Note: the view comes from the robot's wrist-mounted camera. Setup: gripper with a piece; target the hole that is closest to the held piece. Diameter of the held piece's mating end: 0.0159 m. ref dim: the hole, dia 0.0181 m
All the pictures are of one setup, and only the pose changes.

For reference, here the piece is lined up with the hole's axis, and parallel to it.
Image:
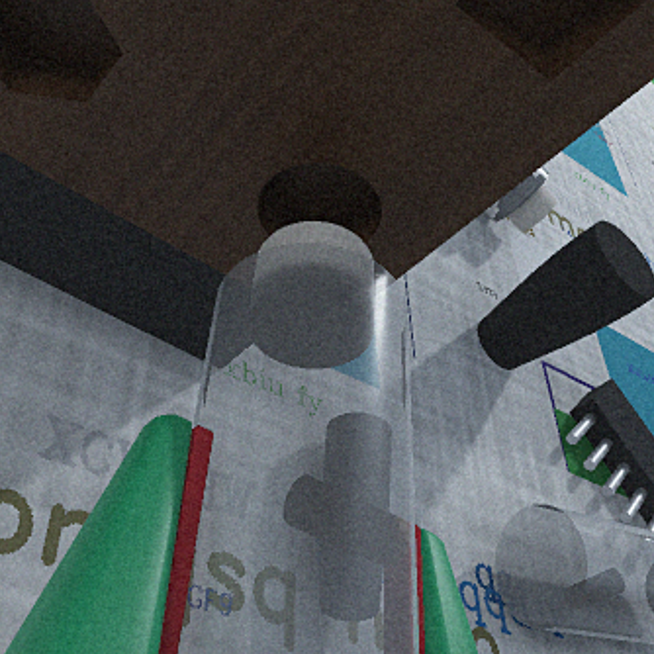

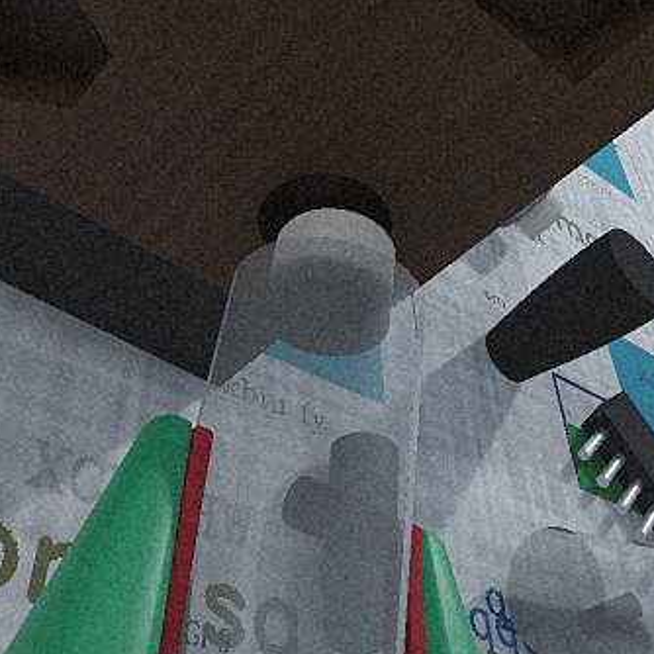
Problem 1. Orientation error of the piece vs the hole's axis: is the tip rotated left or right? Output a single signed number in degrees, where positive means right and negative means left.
5
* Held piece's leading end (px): (336, 247)
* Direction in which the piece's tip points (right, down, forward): [0.11, -0.72, 0.69]

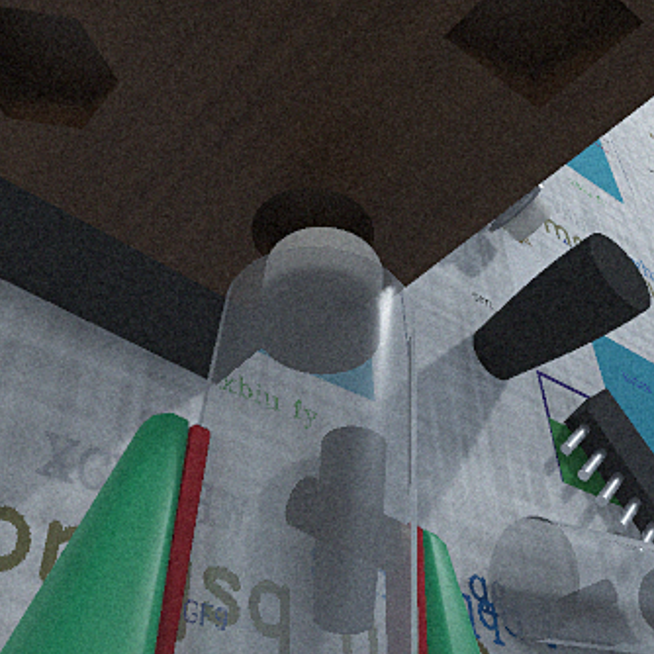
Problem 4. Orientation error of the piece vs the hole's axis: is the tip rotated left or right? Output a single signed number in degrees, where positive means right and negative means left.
2
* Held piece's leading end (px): (324, 268)
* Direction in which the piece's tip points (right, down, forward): [0.06, -0.63, 0.77]

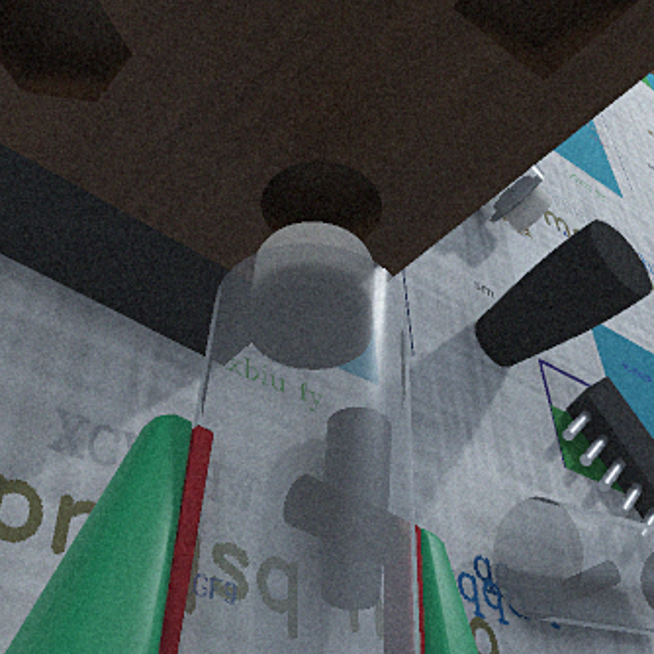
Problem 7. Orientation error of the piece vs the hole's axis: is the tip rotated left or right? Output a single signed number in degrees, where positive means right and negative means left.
0
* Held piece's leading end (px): (314, 262)
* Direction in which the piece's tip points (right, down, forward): [0.02, -0.65, 0.76]

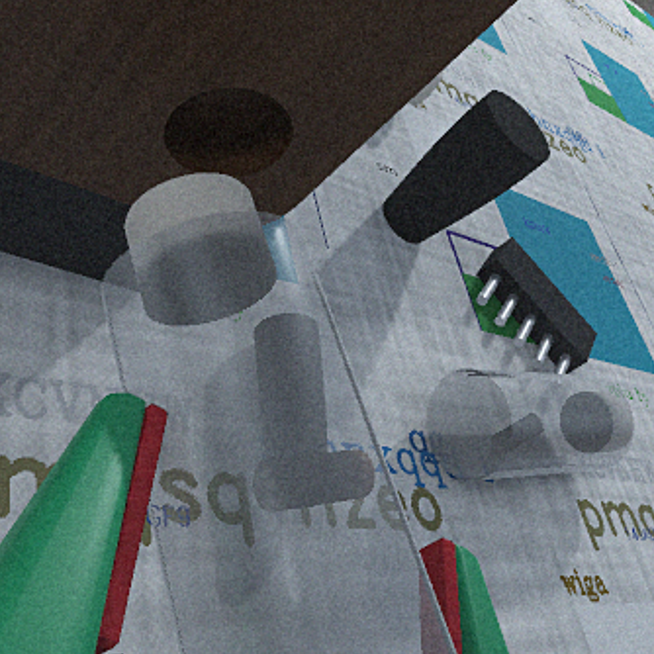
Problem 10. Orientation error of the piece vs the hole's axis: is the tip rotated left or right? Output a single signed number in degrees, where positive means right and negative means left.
-11
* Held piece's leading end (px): (188, 209)
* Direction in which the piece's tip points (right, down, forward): [-0.33, -0.80, 0.50]
